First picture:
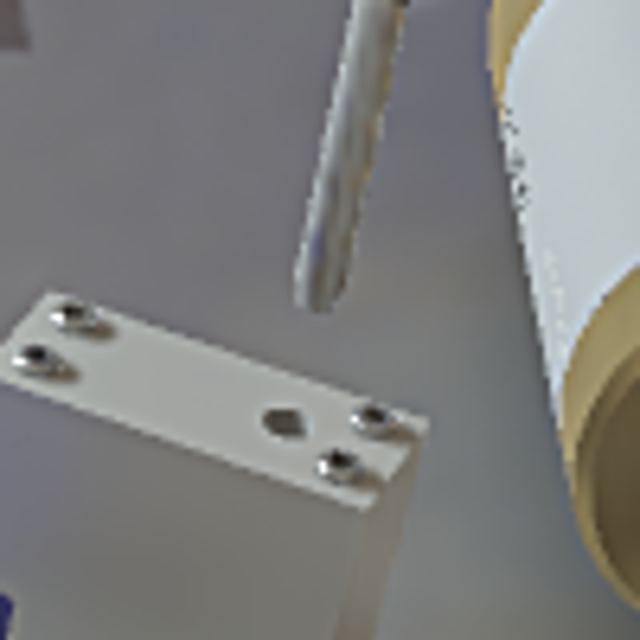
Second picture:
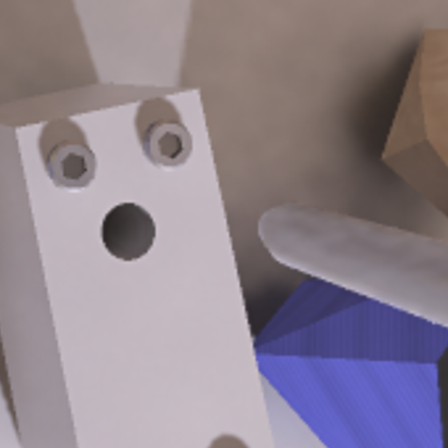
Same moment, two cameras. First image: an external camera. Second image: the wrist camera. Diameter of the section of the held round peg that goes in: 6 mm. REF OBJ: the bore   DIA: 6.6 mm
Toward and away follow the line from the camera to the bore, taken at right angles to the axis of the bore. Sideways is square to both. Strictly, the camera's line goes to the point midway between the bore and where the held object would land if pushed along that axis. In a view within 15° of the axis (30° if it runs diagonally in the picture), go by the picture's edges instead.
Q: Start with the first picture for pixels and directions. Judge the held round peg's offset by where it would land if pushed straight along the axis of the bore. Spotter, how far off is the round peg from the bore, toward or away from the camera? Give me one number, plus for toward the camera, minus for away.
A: +8.4 mm
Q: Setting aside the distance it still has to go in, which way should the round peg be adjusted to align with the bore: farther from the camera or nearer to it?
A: Farther
